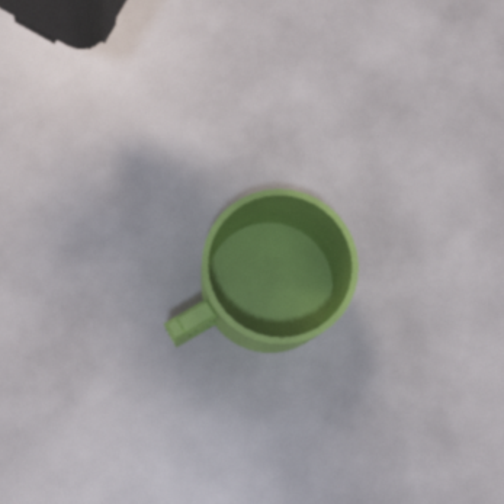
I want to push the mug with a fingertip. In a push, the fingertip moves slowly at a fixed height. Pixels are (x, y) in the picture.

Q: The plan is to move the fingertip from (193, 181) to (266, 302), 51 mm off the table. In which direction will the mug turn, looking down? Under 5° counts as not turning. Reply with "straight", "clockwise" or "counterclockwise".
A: counterclockwise
